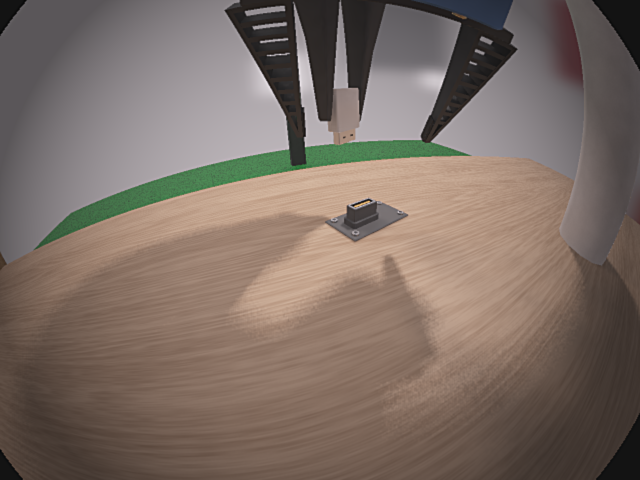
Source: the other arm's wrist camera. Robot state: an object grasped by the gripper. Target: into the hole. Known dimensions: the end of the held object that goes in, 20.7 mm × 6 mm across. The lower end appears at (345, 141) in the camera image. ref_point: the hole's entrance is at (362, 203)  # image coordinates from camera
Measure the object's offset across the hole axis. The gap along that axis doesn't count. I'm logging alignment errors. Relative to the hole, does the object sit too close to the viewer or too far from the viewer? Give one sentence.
It sits too far from the viewer.
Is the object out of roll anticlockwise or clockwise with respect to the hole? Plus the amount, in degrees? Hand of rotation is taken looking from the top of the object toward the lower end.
Anticlockwise, 11°
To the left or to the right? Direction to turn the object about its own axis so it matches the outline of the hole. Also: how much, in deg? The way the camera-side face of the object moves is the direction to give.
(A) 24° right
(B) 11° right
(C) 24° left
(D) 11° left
D
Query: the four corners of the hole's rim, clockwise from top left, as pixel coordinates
(349, 205), (368, 198), (374, 201), (355, 208)
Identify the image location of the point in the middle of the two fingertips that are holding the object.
(340, 121)
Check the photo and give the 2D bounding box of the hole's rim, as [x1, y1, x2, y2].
[349, 198, 374, 208]
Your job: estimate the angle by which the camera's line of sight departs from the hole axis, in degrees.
66°
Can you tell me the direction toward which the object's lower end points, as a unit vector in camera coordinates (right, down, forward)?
[0.10, 0.77, 0.63]
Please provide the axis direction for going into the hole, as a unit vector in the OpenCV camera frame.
[0.07, 0.83, 0.56]
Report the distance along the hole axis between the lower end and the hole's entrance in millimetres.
46 mm
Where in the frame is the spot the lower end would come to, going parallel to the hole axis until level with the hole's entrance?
(345, 195)
